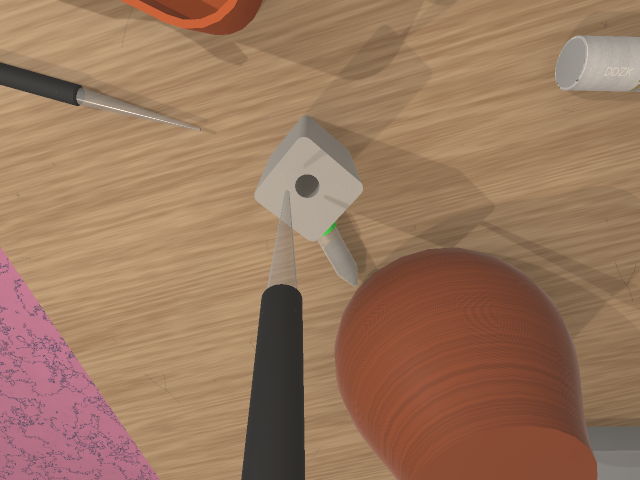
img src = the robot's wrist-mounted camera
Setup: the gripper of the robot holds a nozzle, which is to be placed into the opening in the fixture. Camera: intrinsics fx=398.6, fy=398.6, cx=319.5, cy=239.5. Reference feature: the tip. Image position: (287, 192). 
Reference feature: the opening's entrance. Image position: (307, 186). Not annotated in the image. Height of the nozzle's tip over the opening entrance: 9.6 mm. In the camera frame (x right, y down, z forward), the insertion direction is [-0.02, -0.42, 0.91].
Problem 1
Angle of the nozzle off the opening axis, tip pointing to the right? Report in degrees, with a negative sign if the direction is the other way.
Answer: -3
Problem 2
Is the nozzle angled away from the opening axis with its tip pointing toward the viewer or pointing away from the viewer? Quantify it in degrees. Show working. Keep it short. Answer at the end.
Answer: If it were straight, the nozzle would be seen about 18° from end-on
It's seen about 27° from end-on
Its tail end leans 27 - 18 = 9° away from the viewer, so its tip points toward the viewer
So: 9 deg toward
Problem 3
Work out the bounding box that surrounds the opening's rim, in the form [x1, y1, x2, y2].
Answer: [295, 174, 319, 197]
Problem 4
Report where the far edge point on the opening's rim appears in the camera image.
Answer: (305, 197)
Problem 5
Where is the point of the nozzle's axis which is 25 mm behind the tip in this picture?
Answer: (285, 232)
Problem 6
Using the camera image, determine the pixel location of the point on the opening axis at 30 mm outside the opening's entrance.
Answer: (306, 217)
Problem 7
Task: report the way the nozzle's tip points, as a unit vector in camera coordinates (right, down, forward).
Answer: [-0.05, -0.55, 0.83]
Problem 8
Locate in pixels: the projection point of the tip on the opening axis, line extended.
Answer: (306, 194)
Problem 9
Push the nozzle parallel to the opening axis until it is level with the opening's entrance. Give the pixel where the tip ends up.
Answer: (288, 183)
